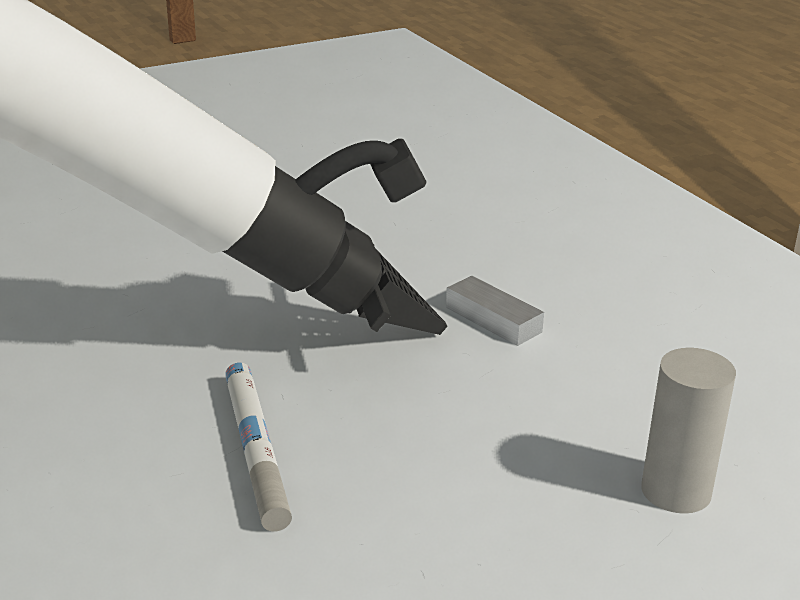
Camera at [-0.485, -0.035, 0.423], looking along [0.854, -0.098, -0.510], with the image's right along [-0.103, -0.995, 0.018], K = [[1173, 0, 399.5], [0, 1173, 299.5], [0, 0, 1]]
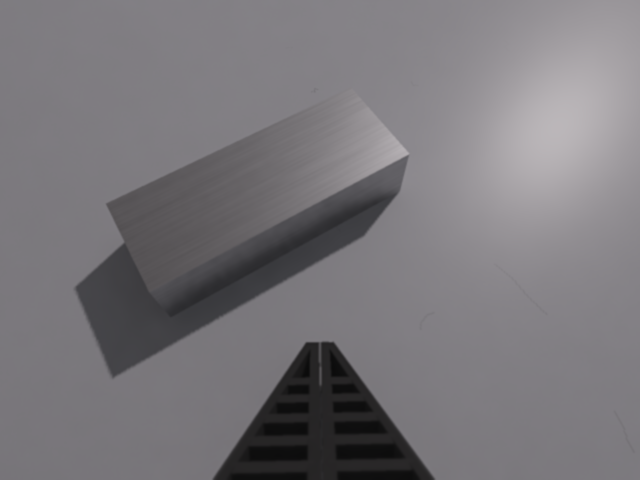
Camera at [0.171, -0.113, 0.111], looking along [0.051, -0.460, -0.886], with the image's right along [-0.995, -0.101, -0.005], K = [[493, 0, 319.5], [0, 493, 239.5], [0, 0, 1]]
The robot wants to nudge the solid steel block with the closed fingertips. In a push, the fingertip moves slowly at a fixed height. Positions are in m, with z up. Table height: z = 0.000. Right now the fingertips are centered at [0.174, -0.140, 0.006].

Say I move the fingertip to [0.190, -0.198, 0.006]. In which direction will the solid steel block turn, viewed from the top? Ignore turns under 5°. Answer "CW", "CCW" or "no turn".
CCW

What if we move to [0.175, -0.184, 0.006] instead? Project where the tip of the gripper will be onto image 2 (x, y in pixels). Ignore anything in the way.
[334, 185]
